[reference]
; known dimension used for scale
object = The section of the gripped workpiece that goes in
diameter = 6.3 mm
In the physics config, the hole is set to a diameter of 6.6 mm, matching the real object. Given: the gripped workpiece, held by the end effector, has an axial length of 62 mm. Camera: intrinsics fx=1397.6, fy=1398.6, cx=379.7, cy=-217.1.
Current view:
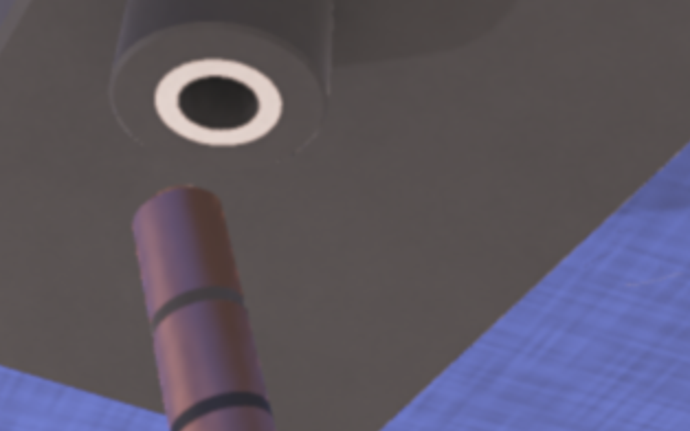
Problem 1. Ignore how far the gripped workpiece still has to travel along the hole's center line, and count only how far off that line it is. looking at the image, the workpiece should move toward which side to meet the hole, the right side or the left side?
the right side

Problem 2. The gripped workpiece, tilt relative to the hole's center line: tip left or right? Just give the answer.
left

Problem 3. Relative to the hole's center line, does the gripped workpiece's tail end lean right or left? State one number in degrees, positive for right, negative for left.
17

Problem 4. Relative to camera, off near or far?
Near

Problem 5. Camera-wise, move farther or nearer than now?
Farther
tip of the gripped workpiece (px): (175, 206)
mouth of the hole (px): (218, 103)
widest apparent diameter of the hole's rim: 84 px
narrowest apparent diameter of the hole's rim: 56 px
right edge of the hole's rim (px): (260, 108)
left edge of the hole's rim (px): (176, 98)
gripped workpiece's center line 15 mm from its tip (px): (216, 399)
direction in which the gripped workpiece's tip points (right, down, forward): [-0.28, -0.58, 0.76]
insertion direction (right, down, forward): [0.01, -0.59, 0.81]
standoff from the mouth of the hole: 11.4 mm
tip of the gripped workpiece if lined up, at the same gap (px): (201, 225)
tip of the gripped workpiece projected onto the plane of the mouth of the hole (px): (194, 83)
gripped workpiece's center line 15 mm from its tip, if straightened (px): (144, 406)
